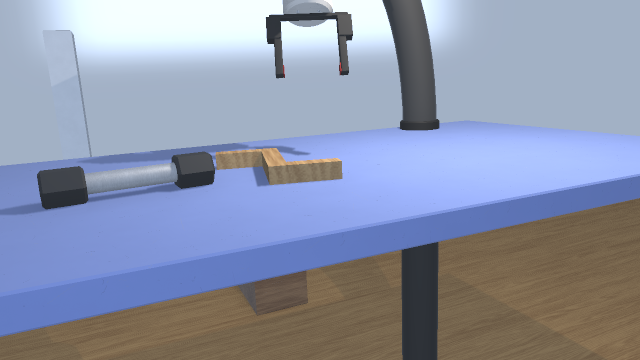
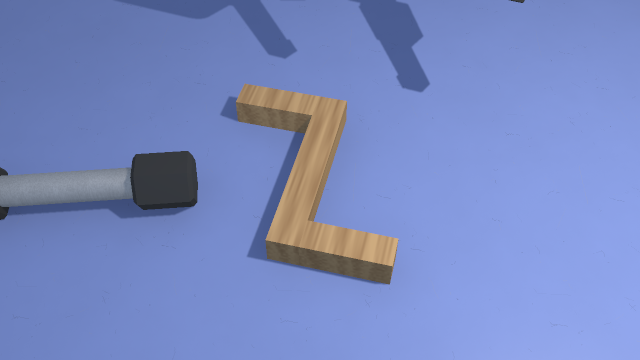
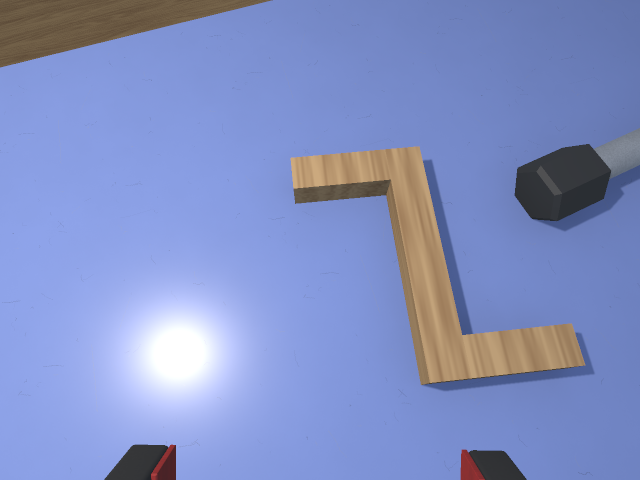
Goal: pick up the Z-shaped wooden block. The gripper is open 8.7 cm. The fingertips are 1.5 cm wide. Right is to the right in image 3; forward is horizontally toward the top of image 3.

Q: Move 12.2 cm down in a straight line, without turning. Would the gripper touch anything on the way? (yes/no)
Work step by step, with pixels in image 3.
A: Path of the gripper's tip: (318, 470) to (318, 441)
Height above the table: 13.1 cm to 0.9 cm
Nothing is in the way.
Answer: no
